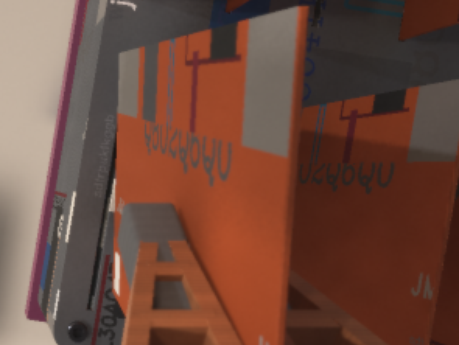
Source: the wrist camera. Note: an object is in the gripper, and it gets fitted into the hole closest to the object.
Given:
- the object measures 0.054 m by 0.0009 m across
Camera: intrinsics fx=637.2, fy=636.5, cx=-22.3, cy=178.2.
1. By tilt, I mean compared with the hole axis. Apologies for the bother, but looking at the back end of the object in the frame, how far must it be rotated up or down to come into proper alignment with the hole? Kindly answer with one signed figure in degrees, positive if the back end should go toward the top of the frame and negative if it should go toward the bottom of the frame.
+7.6°
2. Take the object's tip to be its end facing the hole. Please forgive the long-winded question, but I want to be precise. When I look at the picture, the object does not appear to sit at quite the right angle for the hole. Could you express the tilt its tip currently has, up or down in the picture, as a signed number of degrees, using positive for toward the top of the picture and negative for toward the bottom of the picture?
+7.6°
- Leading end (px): x=117, y=175
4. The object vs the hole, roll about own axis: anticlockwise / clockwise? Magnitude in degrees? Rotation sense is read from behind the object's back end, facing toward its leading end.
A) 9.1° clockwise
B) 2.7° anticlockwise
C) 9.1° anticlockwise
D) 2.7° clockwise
C
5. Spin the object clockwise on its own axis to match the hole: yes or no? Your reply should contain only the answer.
Yes
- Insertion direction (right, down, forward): [0.00, -0.02, 1.00]
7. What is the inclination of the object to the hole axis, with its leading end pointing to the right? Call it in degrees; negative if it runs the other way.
2.3
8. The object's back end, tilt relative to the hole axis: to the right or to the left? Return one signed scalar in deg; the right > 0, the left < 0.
-2.3
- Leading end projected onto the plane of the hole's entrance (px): x=112, y=175
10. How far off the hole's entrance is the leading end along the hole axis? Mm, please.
Hard to tell when looking along the axis: probably 2 to 18 mm. A side view would settle it.
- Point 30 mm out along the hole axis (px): x=142, y=202
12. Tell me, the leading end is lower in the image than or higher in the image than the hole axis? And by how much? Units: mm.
5 mm higher
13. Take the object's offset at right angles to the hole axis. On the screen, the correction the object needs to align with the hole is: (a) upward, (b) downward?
(b) downward
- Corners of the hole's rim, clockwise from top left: x=124, y=84, x=129, y=85, x=93, y=305, x=88, y=304
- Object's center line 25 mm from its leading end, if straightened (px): x=147, y=176
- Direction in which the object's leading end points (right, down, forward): [0.04, -0.15, 0.99]
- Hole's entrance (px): x=109, y=195
